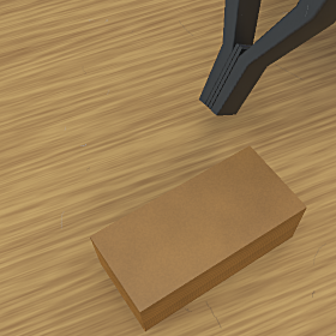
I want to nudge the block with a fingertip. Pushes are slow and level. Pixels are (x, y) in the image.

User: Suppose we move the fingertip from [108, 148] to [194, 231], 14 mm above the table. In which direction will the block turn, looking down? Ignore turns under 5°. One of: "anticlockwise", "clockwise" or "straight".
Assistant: straight
